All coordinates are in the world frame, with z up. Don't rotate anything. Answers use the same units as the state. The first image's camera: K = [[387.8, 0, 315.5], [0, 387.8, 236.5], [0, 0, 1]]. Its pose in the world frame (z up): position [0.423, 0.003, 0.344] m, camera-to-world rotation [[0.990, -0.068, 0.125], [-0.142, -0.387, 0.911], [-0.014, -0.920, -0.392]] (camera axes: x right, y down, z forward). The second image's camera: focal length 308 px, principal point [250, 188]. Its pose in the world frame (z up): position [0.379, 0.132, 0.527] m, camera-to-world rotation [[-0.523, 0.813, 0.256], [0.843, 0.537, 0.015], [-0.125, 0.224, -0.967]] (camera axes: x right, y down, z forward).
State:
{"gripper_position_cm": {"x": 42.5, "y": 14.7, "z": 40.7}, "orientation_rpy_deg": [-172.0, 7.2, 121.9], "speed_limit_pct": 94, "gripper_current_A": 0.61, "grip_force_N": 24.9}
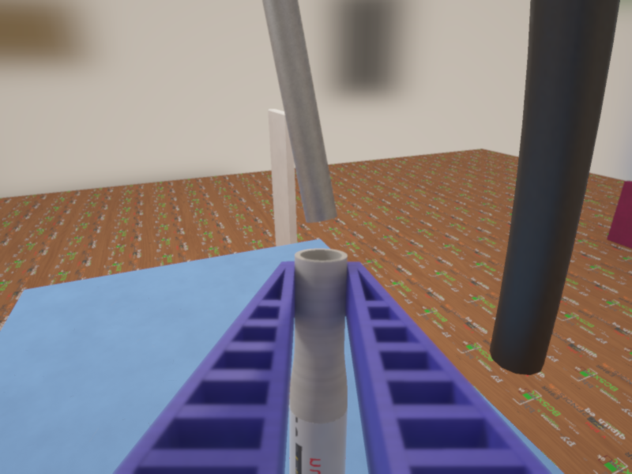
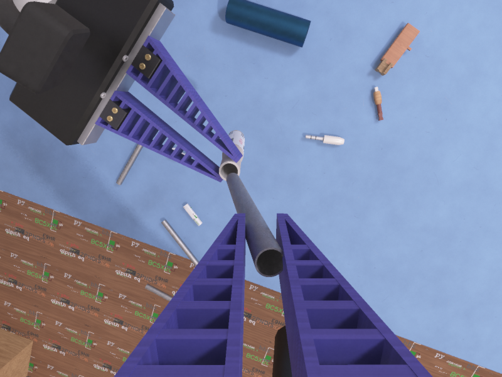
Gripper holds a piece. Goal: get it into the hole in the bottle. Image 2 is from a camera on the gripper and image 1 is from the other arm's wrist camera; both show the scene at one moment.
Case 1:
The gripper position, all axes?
{"x": 42.5, "y": 14.7, "z": 40.7}
